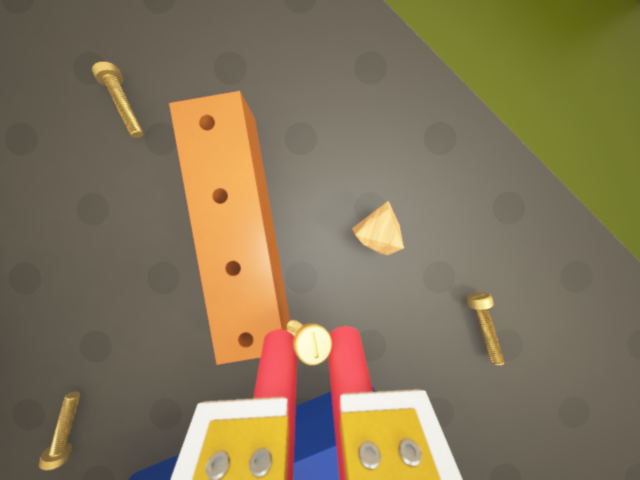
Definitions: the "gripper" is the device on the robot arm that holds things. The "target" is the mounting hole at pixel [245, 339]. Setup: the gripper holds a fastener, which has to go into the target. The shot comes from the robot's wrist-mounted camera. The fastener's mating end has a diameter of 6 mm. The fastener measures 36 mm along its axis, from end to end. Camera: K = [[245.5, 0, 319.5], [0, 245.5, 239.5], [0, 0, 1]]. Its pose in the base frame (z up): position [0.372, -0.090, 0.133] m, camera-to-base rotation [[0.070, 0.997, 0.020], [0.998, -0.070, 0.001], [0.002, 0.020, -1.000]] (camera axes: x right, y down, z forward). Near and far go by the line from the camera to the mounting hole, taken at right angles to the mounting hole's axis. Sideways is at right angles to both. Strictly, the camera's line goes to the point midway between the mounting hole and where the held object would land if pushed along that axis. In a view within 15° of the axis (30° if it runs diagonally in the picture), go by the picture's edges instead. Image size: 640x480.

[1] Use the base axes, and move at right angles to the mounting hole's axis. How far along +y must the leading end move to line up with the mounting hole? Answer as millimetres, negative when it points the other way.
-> -21.6

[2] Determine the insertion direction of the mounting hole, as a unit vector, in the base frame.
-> [0.00, 0.00, -1.00]

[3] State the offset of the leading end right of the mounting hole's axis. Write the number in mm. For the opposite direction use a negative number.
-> 16.1

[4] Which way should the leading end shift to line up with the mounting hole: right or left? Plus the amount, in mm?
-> left, 16.1 mm

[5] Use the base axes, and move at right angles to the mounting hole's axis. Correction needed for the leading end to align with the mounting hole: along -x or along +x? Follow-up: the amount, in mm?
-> +x, 4.6 mm

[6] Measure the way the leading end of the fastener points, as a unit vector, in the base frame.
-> [0.18, -0.29, -0.94]

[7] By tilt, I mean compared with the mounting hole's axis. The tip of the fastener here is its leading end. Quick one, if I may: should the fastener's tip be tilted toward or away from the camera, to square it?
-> Toward

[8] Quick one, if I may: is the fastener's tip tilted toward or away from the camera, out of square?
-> Away

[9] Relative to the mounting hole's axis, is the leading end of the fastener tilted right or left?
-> left

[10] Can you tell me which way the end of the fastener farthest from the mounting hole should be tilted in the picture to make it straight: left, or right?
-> Left

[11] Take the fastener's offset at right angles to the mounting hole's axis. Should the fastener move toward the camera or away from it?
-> away

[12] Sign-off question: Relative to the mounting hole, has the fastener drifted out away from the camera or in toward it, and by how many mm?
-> In toward the camera, 15.1 mm
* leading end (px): (293, 327)
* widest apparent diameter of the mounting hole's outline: 16 px
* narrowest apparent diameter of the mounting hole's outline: 15 px
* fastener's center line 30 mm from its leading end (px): (309, 340)
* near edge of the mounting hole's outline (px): (249, 333)
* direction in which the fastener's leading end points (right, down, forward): [-0.28, 0.18, 0.94]
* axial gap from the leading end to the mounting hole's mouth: 1.0 mm
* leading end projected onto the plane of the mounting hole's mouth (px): (293, 326)
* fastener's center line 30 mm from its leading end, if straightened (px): (283, 362)
